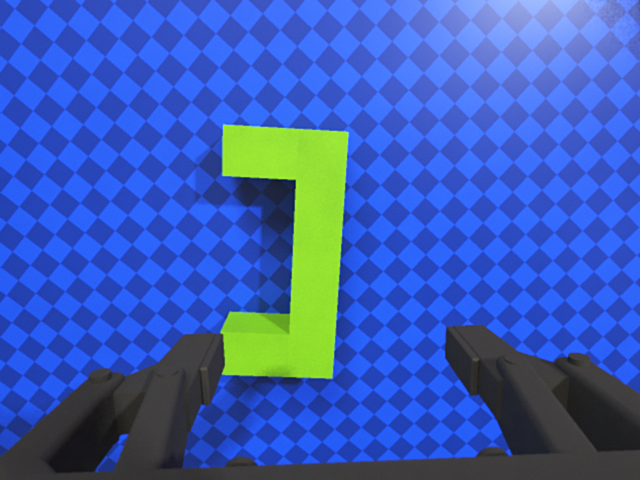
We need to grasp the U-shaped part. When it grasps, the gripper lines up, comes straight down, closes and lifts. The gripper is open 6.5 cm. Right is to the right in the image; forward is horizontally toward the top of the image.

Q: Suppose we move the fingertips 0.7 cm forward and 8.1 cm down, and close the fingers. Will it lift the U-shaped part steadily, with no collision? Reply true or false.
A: false

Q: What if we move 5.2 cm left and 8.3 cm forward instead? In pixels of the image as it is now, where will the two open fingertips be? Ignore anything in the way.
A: [2, 46] and [260, 42]

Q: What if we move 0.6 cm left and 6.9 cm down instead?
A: [238, 281] and [383, 277]

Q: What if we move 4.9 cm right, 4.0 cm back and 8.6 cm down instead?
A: [355, 346] and [483, 342]

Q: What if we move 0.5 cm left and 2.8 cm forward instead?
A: [204, 255] and [434, 248]

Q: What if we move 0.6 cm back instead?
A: [225, 366] and [443, 359]

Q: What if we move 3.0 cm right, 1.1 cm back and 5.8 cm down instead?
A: [320, 311] and [470, 306]
